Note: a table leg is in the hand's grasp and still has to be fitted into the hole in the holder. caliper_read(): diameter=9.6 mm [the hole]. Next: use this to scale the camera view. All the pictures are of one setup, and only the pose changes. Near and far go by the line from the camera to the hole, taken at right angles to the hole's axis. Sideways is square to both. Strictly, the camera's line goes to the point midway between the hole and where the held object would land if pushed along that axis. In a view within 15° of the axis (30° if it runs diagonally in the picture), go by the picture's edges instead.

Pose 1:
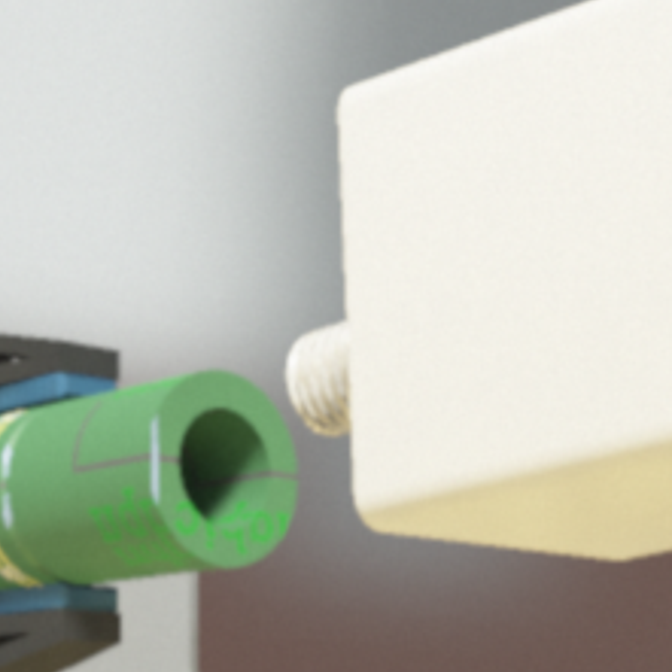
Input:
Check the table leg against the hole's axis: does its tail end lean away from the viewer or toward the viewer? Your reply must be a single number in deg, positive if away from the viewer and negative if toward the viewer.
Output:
1

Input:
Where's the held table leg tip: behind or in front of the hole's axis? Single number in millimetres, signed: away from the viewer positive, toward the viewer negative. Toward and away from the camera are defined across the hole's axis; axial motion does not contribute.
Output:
2

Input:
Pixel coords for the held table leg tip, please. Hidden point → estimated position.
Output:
(323, 385)

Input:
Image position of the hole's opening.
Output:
(225, 468)

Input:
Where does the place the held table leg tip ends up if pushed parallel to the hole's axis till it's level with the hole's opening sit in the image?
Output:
(227, 404)

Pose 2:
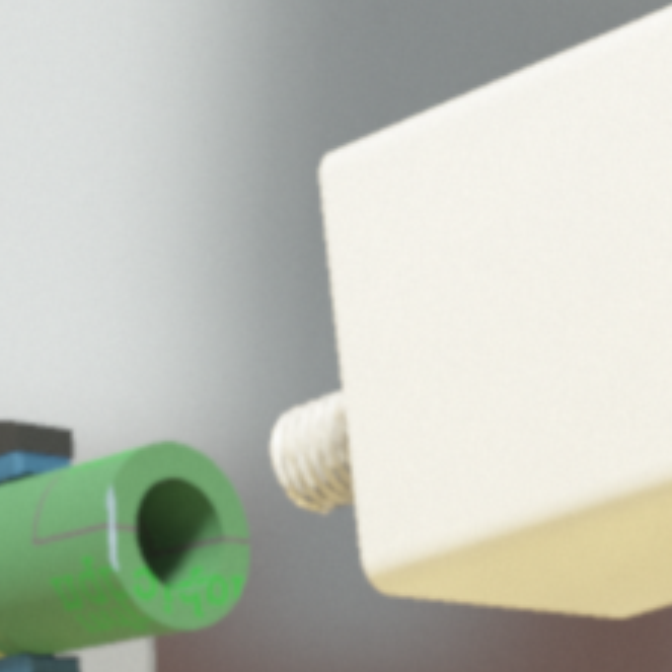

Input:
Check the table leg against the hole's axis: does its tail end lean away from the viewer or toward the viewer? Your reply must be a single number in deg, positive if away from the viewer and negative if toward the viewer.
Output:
2

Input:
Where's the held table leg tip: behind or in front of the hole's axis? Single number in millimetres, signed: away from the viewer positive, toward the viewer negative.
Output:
-3

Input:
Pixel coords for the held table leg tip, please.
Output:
(307, 461)

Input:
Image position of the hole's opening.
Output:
(180, 535)

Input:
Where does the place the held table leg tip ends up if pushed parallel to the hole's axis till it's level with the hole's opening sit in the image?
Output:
(141, 503)

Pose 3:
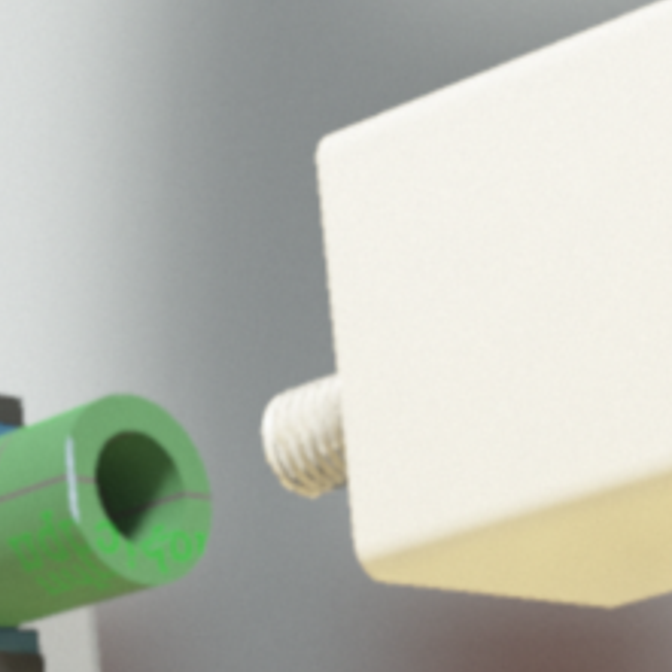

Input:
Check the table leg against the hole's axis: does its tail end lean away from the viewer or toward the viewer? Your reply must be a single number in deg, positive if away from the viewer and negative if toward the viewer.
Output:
0

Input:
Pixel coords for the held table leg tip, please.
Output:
(298, 445)

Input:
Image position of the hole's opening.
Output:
(140, 489)

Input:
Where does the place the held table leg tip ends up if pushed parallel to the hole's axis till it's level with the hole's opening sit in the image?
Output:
(142, 497)

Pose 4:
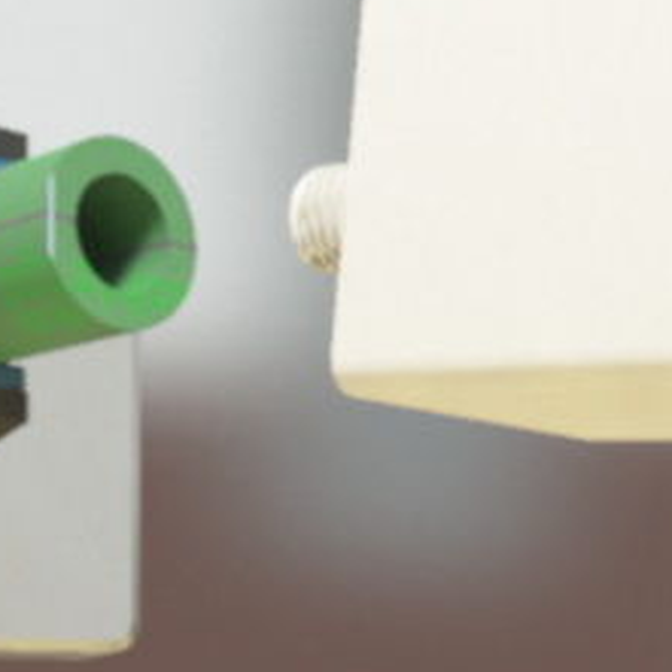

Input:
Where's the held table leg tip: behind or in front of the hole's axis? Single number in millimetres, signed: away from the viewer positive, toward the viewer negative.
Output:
3

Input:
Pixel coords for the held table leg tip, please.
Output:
(326, 221)

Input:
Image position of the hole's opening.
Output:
(123, 233)

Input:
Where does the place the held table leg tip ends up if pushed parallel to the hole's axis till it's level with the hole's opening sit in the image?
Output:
(162, 265)
